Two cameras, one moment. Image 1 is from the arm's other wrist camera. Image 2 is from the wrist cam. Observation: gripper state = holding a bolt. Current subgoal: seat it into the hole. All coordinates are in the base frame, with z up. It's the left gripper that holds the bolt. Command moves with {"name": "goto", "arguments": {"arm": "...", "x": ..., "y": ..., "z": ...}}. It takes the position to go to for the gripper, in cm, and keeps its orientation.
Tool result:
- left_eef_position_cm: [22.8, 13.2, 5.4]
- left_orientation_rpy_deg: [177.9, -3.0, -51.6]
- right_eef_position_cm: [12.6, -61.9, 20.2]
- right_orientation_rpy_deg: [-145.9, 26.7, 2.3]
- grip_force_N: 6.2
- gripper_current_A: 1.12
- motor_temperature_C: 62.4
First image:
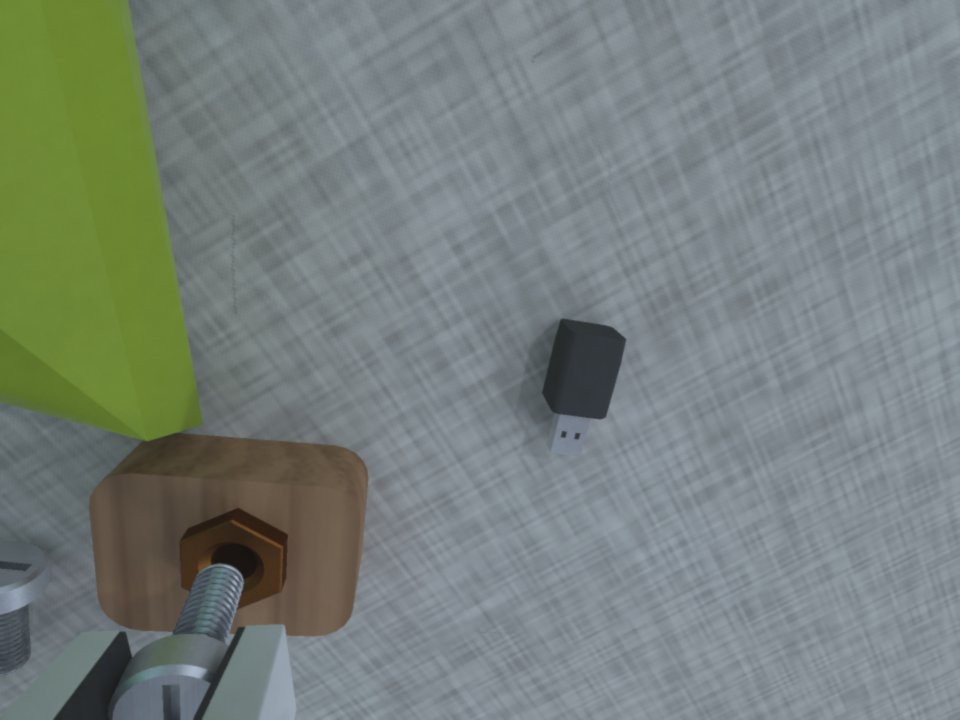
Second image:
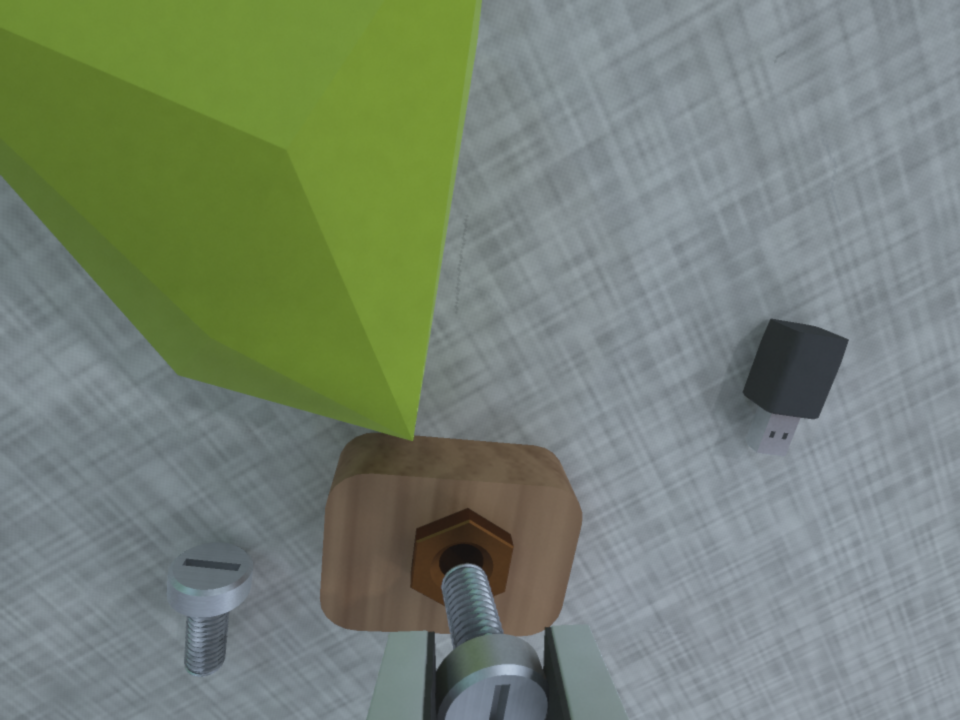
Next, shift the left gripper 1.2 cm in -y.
{"name": "goto", "arguments": {"arm": "left", "x": 22.8, "y": 12.0, "z": 5.4}}

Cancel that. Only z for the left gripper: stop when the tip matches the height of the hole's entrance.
{"name": "goto", "arguments": {"arm": "left", "x": 22.8, "y": 13.2, "z": 4.7}}
